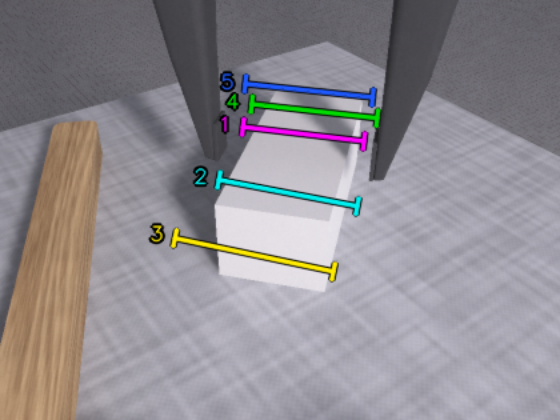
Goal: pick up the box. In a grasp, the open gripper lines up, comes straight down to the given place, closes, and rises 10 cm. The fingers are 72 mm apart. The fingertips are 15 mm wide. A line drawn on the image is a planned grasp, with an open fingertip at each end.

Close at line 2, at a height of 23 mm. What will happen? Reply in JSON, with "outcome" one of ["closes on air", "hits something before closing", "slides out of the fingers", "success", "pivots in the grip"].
{"outcome": "success"}
